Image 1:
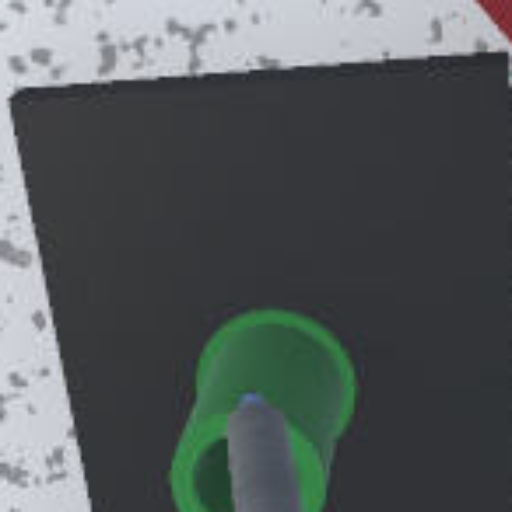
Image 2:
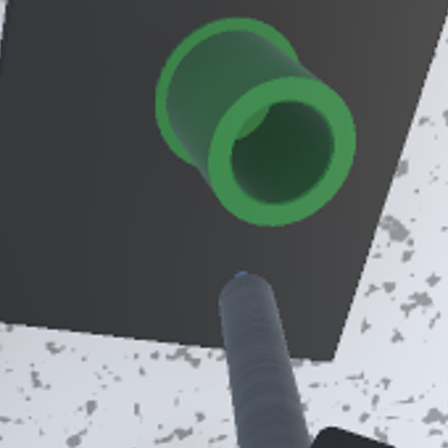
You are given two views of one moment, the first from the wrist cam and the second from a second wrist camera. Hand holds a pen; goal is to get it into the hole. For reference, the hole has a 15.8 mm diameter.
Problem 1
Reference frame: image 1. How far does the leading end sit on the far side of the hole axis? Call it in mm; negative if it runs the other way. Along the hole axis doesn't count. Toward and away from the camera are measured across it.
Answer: -17.2
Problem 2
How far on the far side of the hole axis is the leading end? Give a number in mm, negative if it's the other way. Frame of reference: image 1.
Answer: -17.2
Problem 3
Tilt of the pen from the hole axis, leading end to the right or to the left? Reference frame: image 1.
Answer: Left
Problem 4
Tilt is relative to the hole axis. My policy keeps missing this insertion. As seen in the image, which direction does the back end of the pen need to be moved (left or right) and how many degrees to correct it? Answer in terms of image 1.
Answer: Left, 9 degrees
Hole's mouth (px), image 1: [248, 483]
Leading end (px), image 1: [251, 391]
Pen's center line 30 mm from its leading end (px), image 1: [263, 476]
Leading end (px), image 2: [240, 272]
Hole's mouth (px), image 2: [281, 153]
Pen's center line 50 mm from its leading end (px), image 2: [263, 388]
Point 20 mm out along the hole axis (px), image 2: [314, 189]
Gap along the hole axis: 8.0 mm
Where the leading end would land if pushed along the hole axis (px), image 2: [230, 255]
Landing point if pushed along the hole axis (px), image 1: [257, 372]
